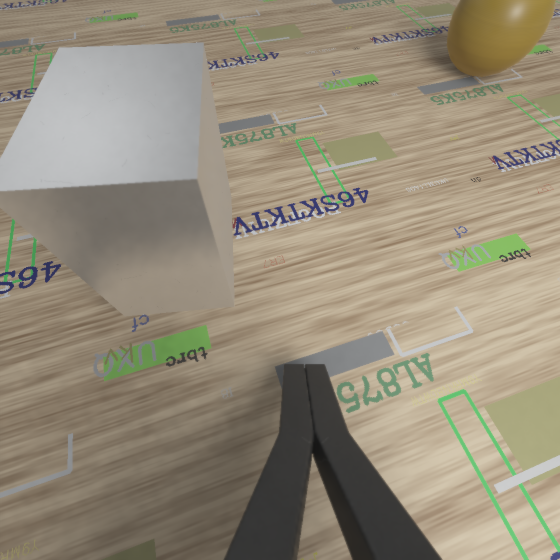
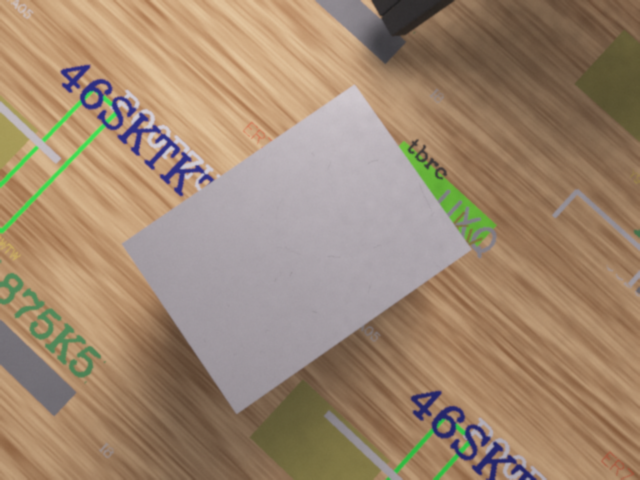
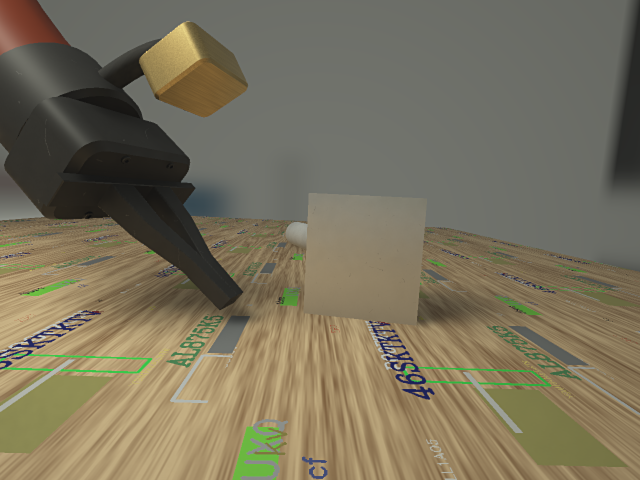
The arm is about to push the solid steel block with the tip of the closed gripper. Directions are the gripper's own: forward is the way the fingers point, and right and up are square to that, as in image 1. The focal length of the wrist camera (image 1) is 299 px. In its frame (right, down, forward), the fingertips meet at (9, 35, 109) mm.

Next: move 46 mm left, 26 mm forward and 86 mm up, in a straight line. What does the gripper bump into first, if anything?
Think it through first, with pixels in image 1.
Path of the gripper's tip: (304, 375) to (175, 121)
Height above the table: 11 mm to 59 mm
After 48 mm, a finger hits the solid steel block at (218, 252).
Answer: The solid steel block
